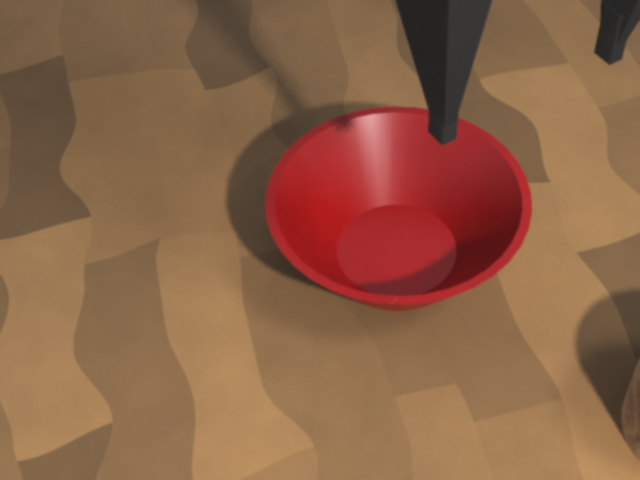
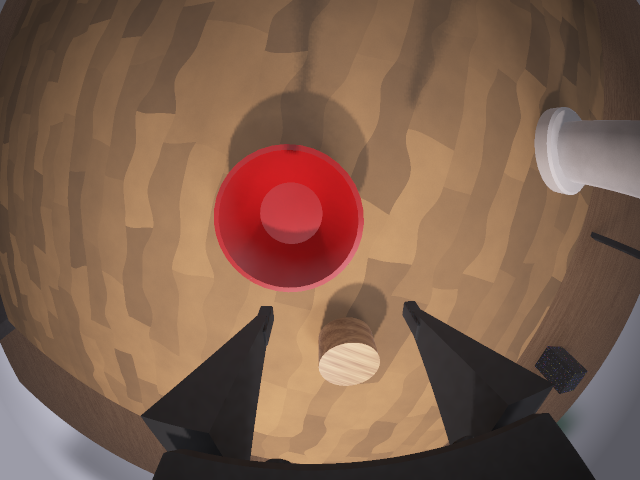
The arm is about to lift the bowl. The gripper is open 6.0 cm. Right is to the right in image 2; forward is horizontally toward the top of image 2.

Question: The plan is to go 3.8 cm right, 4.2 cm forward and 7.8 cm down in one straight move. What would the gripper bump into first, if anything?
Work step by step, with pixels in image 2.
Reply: Path of the gripper's tip: (339, 312) to (385, 197)
Height above the table: 9.1 cm to 1.4 cm
After 8.8 cm, a finger hits the bowl at (338, 199).
Answer: The bowl
